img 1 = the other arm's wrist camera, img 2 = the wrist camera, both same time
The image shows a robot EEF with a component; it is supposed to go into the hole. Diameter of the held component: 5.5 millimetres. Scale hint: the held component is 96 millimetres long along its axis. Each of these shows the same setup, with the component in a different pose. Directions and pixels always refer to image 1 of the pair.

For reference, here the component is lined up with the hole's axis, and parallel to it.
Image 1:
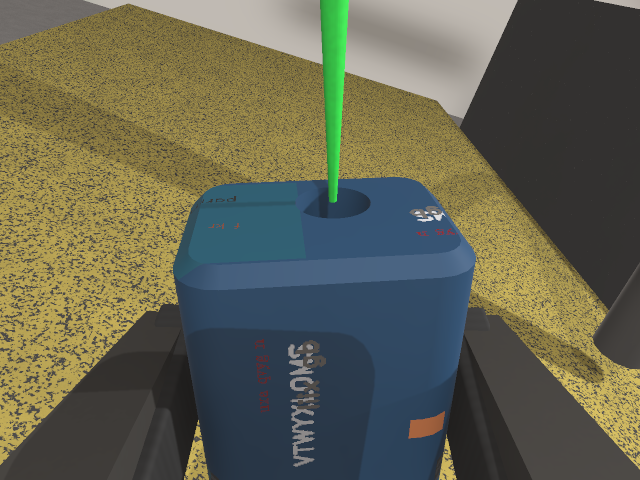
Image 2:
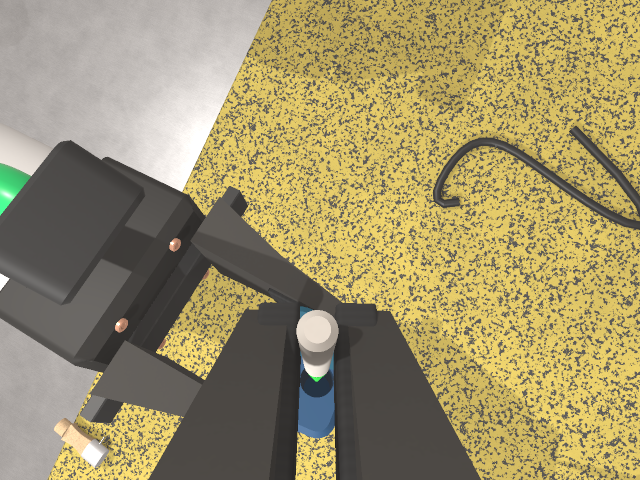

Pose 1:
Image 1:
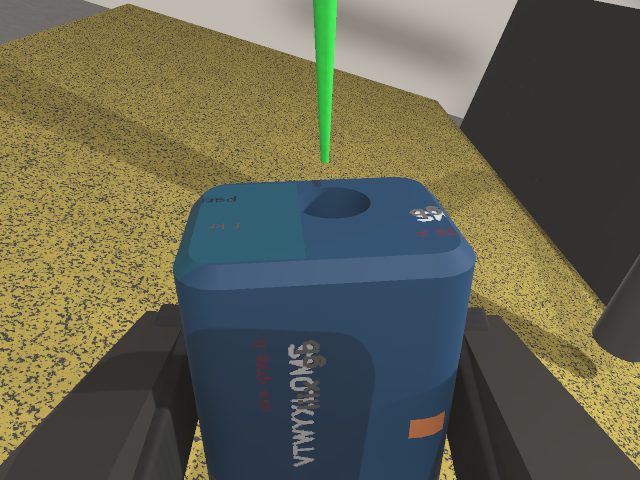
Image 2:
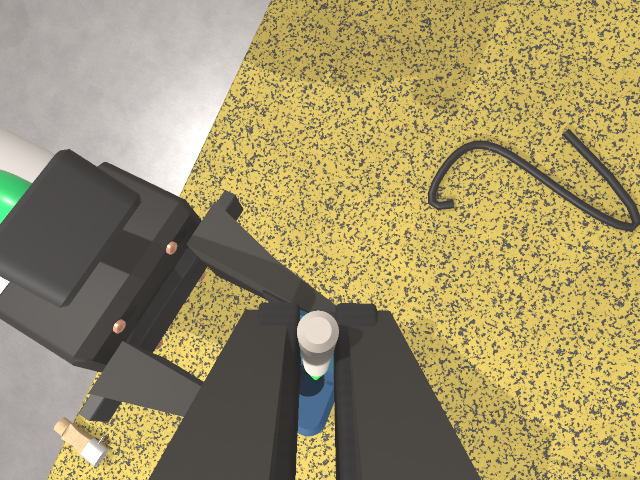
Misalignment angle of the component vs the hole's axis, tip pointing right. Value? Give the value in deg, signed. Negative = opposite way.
-0.2

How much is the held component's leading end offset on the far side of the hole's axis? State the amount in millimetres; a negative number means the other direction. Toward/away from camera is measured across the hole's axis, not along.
2.1
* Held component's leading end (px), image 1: (324, 161)
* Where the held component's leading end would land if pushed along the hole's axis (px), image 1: (324, 195)

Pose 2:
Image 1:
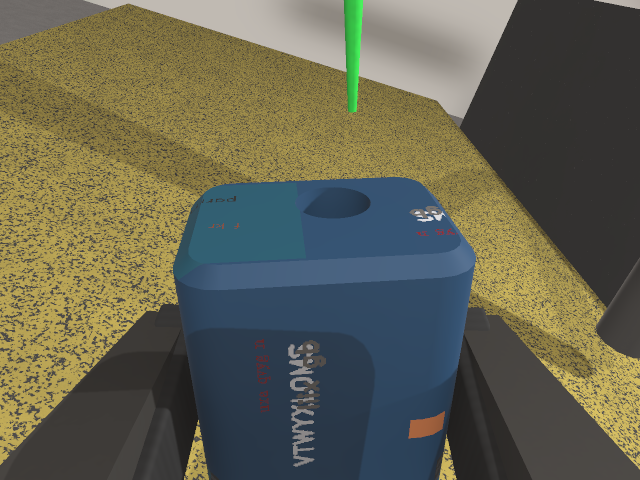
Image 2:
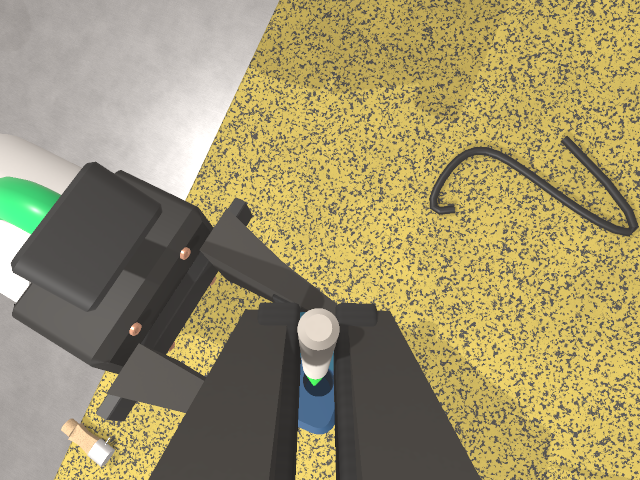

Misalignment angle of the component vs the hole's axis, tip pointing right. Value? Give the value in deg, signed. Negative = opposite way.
0.8

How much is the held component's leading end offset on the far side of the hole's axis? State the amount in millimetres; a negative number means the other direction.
-0.2
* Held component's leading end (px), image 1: (352, 111)
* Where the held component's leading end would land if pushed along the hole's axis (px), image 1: (349, 202)

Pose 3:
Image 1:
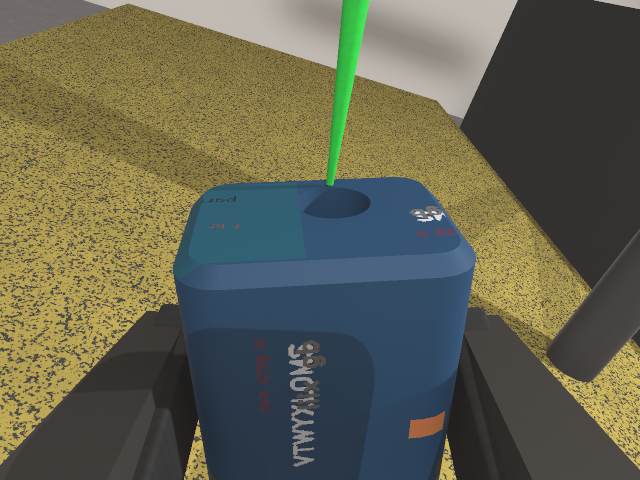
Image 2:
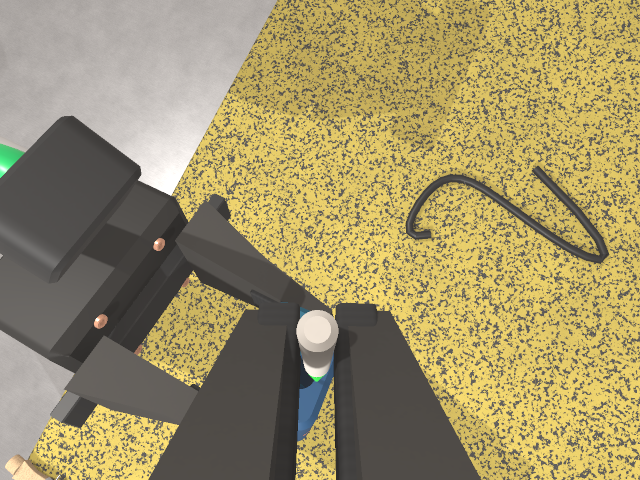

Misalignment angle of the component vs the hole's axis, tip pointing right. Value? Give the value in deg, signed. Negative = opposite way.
-7.4

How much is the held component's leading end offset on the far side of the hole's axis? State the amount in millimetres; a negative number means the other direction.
5.9
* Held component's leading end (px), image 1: (329, 184)
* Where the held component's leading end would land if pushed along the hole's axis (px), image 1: (329, 185)
